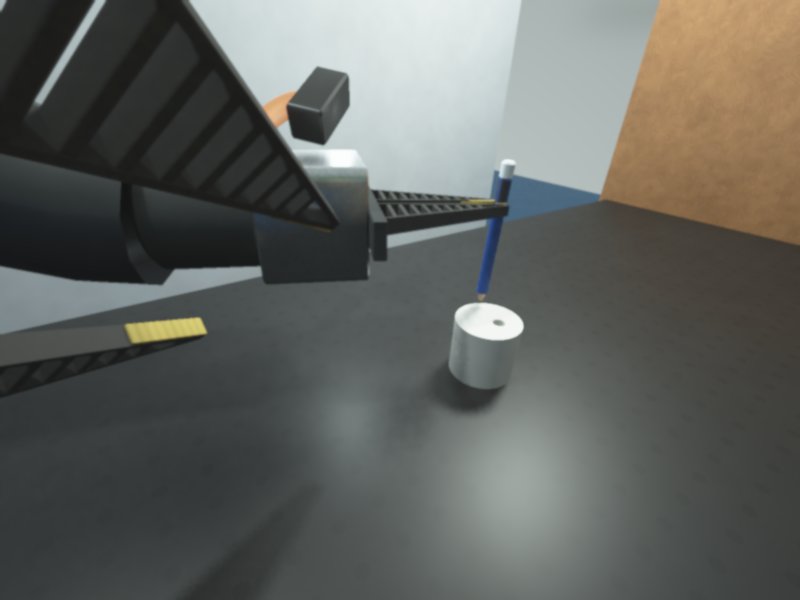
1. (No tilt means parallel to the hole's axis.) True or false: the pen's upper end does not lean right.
false
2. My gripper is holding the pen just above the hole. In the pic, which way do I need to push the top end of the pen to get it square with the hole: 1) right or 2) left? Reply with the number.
2
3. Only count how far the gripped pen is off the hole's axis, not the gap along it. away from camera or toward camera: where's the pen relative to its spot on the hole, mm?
away from camera, 20.1 mm
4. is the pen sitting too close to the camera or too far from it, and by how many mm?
too far from the camera, 20.1 mm
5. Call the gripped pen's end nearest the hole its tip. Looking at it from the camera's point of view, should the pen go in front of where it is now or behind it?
front
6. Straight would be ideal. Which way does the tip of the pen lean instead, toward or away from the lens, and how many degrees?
Away from the lens, 3.0°
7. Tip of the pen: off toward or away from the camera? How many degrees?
Away, 3.0°
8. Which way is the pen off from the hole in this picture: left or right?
left
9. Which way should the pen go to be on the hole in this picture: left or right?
right
